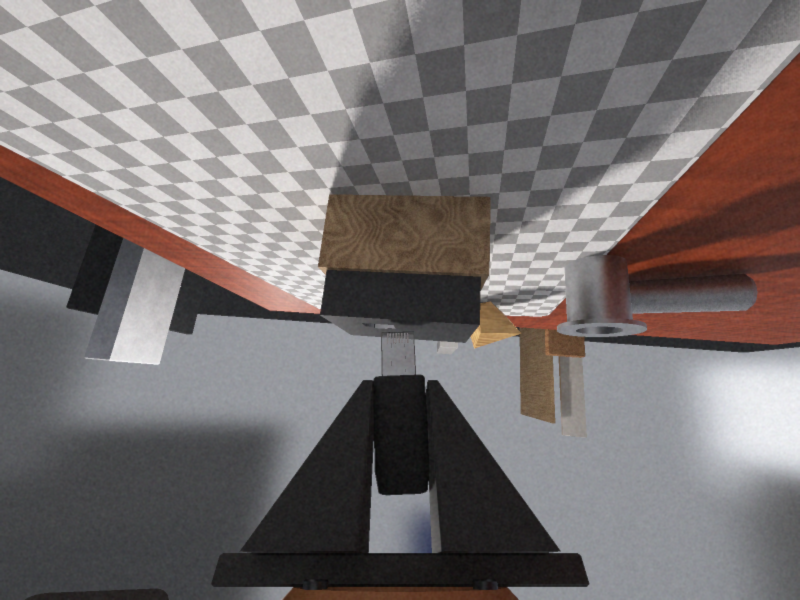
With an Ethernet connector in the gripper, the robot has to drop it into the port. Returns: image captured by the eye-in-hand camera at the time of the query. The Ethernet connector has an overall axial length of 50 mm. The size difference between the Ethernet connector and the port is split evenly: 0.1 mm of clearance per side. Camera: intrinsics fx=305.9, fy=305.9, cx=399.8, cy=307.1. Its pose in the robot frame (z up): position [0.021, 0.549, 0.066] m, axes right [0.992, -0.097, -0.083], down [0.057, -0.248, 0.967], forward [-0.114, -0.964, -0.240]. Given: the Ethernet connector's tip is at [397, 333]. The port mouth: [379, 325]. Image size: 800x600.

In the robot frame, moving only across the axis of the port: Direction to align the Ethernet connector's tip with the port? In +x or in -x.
-x
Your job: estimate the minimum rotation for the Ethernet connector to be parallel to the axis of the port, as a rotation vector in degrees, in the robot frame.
[1, -7, 0]
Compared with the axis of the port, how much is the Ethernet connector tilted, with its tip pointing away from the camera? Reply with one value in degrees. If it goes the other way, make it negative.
2
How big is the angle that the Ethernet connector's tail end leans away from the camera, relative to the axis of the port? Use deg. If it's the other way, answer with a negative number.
-2
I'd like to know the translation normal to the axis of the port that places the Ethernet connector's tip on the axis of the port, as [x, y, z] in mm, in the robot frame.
[-7.9, -4.9, 0.0]
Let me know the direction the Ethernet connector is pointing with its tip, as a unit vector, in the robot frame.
[-0.12, -0.02, -0.99]
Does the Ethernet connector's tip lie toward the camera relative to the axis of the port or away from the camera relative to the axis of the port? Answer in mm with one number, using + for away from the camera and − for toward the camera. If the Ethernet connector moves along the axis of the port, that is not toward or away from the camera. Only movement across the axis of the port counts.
-6.1
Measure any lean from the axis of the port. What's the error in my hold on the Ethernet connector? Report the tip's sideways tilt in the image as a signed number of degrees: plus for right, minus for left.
-7°
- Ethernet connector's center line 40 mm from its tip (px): [401, 455]
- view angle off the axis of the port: 80°
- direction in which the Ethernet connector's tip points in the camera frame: [-0.04, -0.96, 0.27]
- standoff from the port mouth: 3.3 mm
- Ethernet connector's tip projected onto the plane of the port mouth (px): [398, 324]
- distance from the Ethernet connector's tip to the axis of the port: 9.3 mm
